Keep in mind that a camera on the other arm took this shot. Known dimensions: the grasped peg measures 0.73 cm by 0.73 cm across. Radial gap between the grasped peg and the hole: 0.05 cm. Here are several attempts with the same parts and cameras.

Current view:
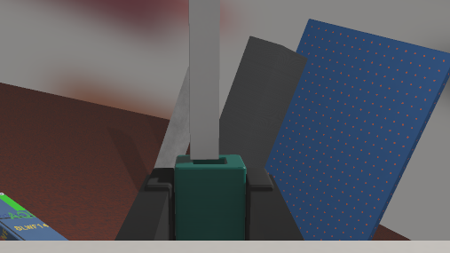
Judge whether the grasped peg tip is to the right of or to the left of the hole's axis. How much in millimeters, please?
1.4 mm left
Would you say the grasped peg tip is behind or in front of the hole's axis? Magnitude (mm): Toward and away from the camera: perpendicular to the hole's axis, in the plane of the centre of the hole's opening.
3.9 mm behind
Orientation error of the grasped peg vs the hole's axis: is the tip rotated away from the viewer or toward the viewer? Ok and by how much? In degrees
0°
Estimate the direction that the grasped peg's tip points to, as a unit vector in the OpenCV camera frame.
[0.00, 0.97, 0.26]
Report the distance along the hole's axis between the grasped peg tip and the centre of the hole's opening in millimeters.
0.2 mm

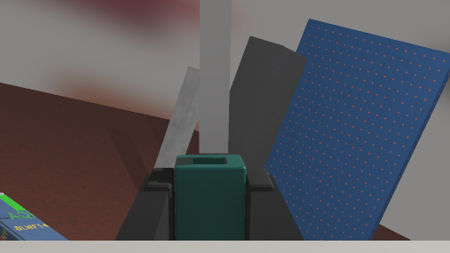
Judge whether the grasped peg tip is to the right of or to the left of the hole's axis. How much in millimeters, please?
1.0 mm right
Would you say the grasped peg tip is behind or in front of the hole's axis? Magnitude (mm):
2.6 mm behind
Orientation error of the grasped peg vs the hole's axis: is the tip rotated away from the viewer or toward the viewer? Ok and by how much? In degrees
3° away
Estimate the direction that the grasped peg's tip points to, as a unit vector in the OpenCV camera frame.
[-0.01, 0.95, 0.31]
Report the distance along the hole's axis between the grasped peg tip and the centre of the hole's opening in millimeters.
2.2 mm

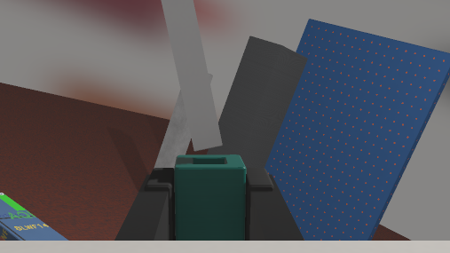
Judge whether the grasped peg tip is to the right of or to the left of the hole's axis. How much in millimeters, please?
0.4 mm left
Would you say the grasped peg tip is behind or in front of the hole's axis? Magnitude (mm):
2.8 mm behind
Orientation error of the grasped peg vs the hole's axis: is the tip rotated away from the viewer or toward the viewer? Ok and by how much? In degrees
1° away
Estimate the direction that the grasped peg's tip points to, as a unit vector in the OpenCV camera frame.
[0.20, 0.94, 0.28]
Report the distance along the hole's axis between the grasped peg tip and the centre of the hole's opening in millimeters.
3.3 mm

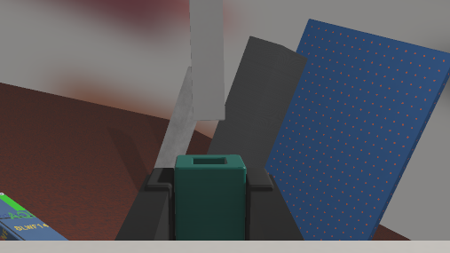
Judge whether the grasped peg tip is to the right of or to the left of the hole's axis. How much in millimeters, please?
0.2 mm left
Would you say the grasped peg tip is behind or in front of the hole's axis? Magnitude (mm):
6.5 mm in front
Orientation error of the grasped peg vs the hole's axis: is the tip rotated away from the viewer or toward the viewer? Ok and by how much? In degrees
3° toward
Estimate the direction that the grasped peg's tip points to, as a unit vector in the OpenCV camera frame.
[0.03, 0.98, 0.20]
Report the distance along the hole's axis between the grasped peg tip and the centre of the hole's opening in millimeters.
11.1 mm

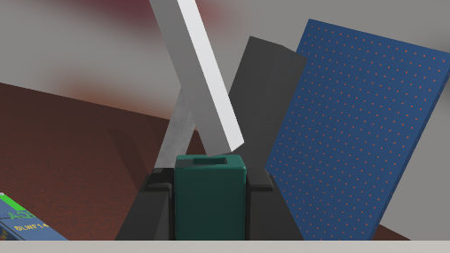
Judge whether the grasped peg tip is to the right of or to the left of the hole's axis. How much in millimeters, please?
4.4 mm right
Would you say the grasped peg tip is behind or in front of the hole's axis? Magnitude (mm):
0.6 mm behind
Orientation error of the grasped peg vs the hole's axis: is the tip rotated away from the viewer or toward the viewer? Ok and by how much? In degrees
1° away
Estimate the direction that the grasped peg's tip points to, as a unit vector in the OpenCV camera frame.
[0.34, 0.90, 0.26]
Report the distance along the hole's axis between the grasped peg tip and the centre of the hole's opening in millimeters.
2.6 mm

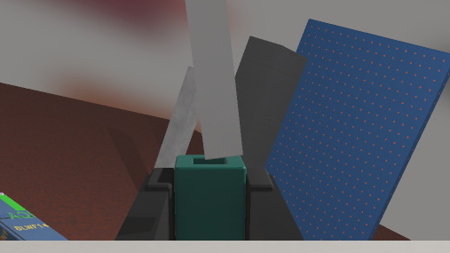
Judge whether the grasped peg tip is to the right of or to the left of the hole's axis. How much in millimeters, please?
3.1 mm right
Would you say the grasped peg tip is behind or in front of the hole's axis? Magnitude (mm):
26.9 mm in front
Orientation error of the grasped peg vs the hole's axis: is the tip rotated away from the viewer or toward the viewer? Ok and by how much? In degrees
0°
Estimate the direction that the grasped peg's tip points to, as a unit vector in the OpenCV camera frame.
[0.12, 0.96, 0.25]
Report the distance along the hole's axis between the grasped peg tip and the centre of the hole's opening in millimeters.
6.5 mm

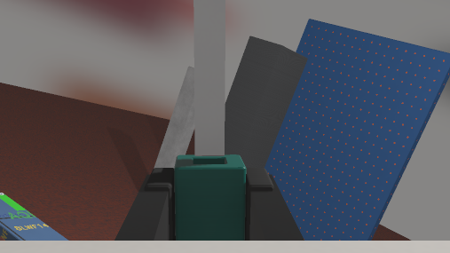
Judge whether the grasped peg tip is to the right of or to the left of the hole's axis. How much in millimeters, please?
0.0 mm
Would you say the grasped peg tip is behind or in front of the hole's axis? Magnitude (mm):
0.0 mm
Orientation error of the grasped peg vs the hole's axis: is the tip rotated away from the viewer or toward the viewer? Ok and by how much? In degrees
0°
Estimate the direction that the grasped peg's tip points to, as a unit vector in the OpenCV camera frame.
[0.00, 0.97, 0.26]
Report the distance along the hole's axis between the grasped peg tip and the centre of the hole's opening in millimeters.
1.8 mm

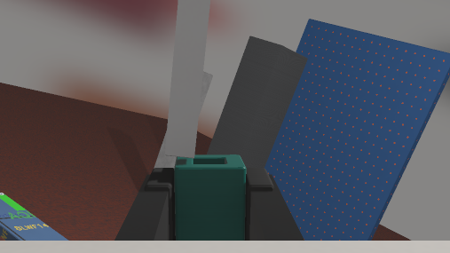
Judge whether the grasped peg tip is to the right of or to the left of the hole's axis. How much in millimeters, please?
7.4 mm left
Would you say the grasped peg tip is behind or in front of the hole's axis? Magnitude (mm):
0.4 mm in front
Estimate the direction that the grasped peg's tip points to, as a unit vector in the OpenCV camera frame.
[-0.11, 0.96, 0.26]
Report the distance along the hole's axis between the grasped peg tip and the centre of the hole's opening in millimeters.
1.7 mm
